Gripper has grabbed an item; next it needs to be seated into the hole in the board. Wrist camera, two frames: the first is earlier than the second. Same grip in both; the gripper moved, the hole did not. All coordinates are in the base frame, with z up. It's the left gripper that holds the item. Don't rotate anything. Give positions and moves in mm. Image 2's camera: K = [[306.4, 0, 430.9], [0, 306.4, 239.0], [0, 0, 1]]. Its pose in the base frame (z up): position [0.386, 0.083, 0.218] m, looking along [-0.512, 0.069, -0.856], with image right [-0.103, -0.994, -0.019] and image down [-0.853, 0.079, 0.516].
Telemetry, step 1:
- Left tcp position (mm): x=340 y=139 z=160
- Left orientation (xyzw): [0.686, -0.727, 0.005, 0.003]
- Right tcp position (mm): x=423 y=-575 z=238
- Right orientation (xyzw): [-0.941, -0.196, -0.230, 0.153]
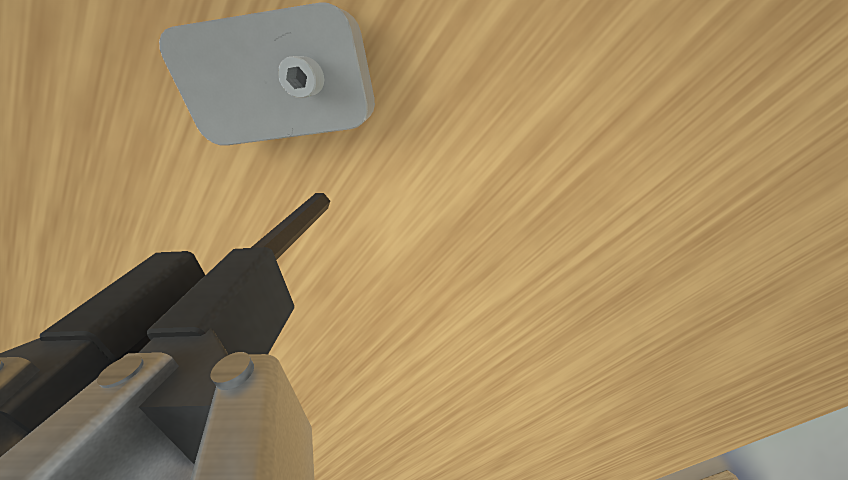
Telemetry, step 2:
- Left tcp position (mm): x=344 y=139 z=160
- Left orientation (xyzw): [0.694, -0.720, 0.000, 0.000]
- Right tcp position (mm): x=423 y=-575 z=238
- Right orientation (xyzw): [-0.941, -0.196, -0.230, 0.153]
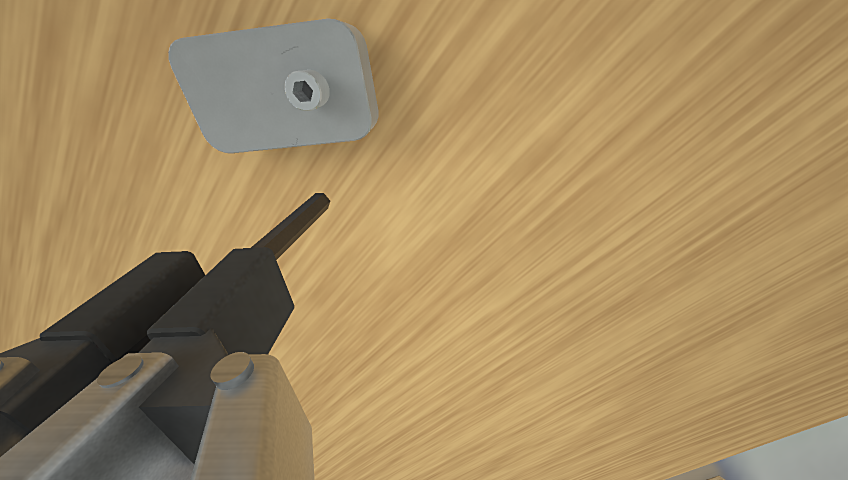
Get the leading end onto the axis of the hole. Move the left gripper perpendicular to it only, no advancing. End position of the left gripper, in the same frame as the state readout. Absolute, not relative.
x=380 y=139 z=160
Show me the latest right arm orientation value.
[-0.941, -0.196, -0.230, 0.153]
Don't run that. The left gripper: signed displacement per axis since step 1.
x=4 y=0 z=0
